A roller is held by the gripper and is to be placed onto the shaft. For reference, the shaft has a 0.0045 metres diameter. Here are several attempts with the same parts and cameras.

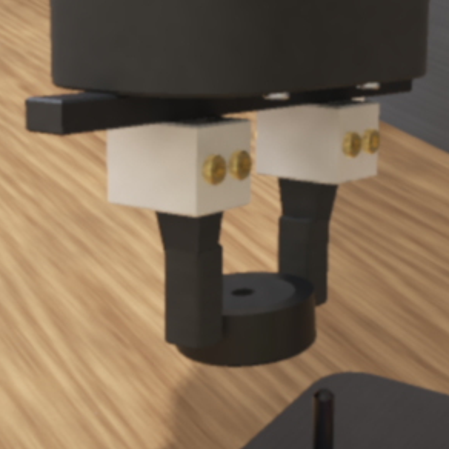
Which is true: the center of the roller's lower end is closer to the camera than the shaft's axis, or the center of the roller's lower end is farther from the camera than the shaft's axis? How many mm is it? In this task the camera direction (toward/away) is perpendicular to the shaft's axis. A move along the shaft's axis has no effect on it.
11.6 mm farther

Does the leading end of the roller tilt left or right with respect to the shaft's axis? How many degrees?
3° right

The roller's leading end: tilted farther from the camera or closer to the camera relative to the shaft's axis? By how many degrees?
8° closer

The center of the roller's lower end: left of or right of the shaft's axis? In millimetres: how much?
16.7 mm left

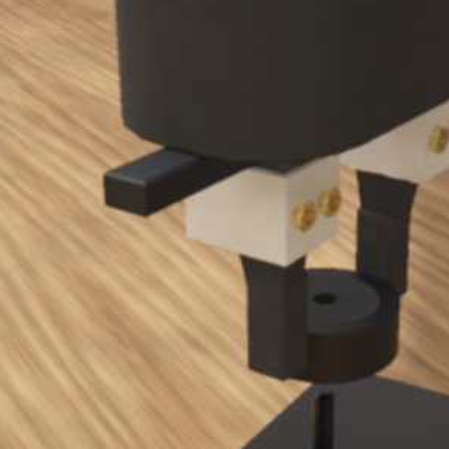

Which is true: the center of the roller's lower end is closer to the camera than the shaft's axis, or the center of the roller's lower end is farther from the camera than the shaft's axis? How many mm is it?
0.0 mm

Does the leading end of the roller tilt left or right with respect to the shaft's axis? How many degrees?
0°

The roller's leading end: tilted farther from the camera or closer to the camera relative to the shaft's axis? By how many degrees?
0°

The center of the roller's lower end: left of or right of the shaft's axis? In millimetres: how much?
0.0 mm

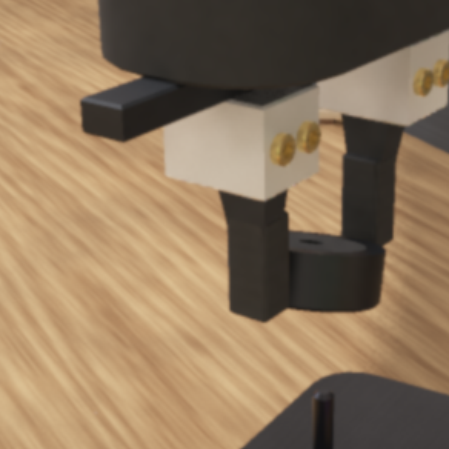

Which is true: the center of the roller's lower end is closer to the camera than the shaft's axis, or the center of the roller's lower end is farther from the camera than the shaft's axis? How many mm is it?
2.6 mm farther

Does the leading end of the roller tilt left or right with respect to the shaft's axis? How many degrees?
5° left

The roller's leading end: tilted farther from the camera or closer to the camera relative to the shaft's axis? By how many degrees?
15° closer

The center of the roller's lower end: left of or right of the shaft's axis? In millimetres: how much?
4.0 mm left

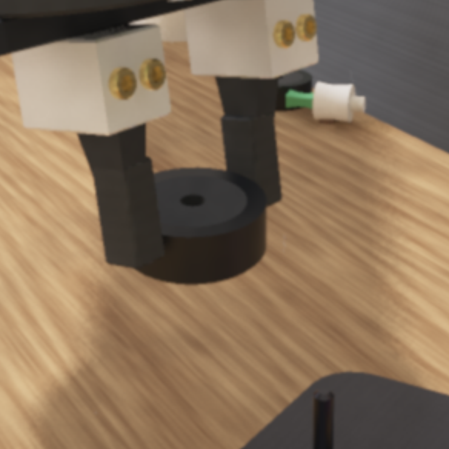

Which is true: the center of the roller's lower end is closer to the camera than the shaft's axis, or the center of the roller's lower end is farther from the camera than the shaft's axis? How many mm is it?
14.4 mm farther

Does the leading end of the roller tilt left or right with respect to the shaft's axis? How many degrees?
1° left

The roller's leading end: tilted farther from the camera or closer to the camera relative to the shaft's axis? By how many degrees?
7° farther

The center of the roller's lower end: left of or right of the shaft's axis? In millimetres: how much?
27.3 mm left

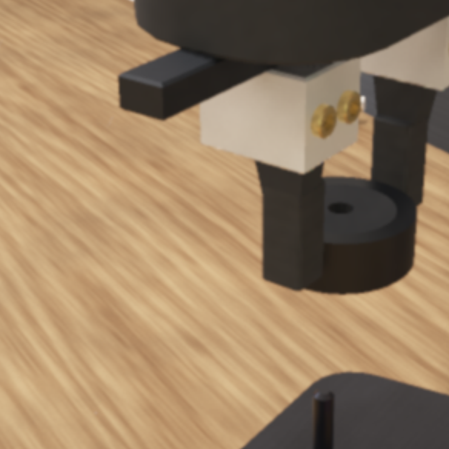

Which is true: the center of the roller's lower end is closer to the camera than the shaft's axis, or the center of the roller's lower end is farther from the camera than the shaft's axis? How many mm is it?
3.4 mm farther

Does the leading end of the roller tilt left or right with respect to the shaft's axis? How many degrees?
1° left

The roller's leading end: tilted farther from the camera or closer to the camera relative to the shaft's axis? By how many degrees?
4° farther

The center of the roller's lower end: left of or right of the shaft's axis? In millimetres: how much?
2.6 mm right

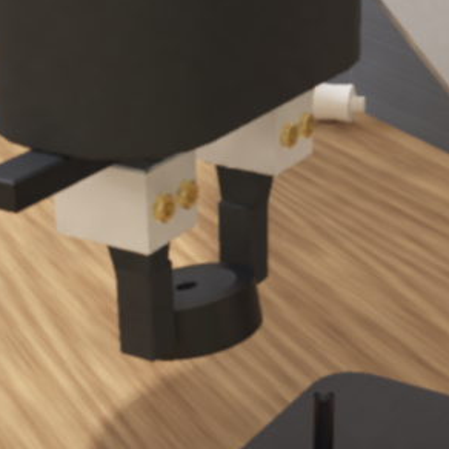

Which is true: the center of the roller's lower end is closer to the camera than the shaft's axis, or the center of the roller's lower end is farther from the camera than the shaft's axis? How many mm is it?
20.5 mm farther

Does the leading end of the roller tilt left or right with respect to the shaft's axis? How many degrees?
10° right

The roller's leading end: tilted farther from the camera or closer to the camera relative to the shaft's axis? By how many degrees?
7° closer

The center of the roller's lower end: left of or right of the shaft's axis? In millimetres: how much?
27.7 mm left

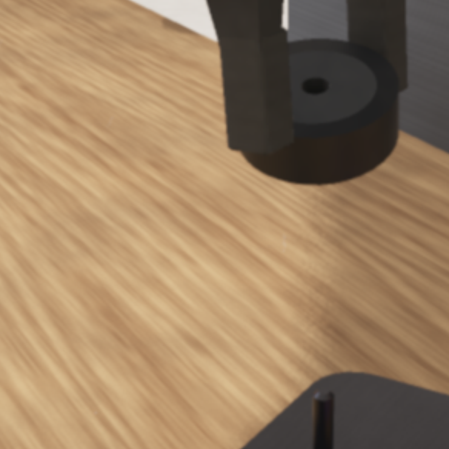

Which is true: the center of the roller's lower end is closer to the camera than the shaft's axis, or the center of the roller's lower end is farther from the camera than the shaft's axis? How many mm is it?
3.6 mm closer

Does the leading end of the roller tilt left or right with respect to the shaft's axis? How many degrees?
3° right

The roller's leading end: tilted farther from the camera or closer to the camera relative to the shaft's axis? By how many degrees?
20° farther

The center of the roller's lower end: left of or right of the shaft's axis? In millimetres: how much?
1.9 mm left

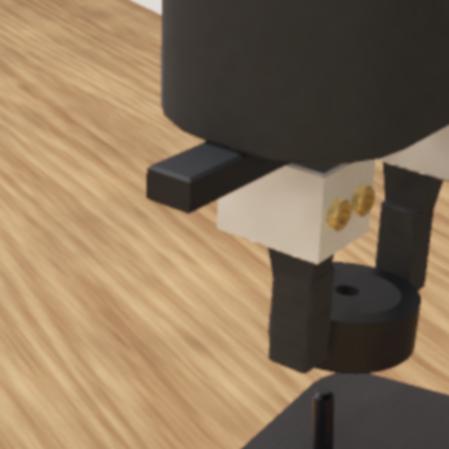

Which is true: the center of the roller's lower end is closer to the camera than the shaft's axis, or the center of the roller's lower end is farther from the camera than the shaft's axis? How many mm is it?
1.5 mm farther

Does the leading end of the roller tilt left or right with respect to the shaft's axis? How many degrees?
5° left

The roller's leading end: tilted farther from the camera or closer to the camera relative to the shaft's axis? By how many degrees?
2° closer

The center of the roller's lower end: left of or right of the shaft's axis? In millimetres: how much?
3.4 mm right
